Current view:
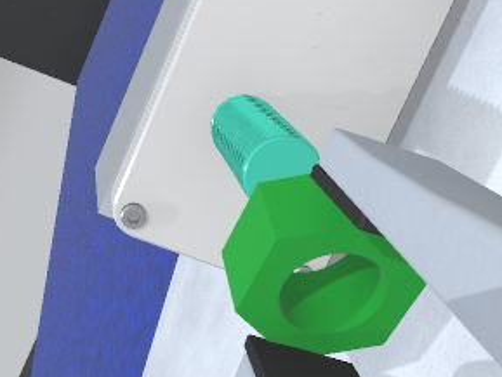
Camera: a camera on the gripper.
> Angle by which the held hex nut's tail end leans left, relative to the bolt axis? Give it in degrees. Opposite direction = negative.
0
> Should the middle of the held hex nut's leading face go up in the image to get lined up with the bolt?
yes
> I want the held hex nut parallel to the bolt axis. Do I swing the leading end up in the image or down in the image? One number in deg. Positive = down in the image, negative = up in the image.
18
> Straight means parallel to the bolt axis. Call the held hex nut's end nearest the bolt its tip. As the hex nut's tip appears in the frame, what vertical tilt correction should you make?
Tip tilted down
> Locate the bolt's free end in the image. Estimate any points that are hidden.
(283, 175)
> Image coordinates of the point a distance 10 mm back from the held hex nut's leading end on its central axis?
(326, 277)
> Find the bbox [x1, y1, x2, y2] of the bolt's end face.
[245, 138, 321, 212]
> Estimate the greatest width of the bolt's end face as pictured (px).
77 px
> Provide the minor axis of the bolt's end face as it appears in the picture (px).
71 px
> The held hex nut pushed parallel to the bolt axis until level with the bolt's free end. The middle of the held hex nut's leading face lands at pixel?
(278, 193)
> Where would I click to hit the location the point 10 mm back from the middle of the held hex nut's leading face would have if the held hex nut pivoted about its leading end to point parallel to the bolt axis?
(328, 260)
